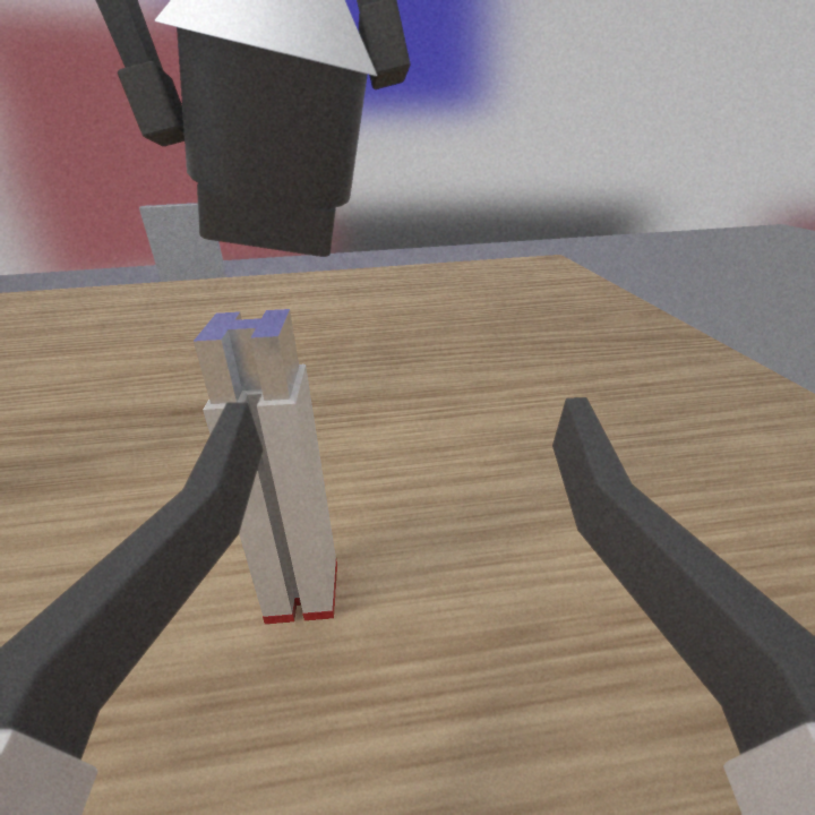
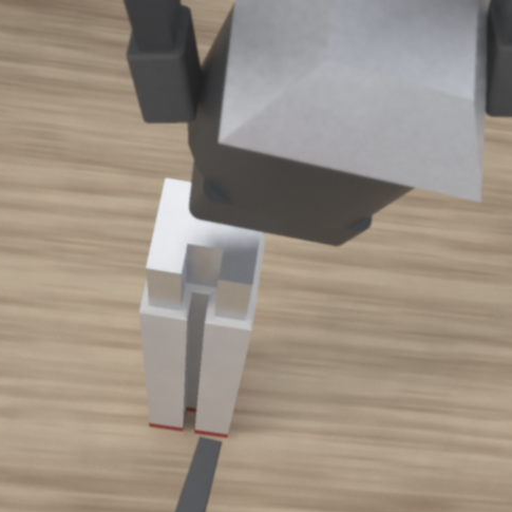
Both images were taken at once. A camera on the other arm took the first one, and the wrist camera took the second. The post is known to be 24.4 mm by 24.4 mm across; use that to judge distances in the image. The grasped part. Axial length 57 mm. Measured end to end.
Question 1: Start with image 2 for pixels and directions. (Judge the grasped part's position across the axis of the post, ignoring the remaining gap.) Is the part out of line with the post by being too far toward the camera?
No

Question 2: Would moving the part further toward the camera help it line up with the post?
Yes

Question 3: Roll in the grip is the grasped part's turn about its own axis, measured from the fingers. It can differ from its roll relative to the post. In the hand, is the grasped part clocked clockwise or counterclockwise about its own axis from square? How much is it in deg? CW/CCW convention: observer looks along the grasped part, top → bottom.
Clockwise, 5°

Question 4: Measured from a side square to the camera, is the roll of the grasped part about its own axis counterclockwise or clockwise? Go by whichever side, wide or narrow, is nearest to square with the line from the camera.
Counterclockwise

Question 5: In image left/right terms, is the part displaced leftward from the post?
No

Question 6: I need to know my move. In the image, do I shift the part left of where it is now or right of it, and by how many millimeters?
Left of it, 12.4 mm

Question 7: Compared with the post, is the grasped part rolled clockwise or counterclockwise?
Counterclockwise

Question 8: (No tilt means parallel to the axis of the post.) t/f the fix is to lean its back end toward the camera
false

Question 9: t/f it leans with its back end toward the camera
true

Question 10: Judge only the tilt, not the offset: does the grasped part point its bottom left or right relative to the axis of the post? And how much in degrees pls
Left, 14°

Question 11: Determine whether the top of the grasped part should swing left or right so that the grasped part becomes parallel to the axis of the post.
Left
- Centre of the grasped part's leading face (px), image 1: (271, 224)
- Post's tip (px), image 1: (245, 323)
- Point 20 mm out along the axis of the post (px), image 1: (231, 258)
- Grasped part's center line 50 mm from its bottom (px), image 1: (279, 6)
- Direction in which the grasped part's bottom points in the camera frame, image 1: [-0.22, 0.74, 0.64]
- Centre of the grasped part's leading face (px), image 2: (276, 155)
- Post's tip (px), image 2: (208, 230)
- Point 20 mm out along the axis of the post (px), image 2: (211, 184)
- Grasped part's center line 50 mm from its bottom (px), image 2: (383, 41)
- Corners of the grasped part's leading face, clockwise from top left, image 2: (205, 60), (356, 99), (345, 248), (186, 218)
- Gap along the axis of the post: 28.3 mm
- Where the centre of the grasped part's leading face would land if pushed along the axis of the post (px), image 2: (262, 224)
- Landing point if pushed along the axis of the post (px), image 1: (286, 317)
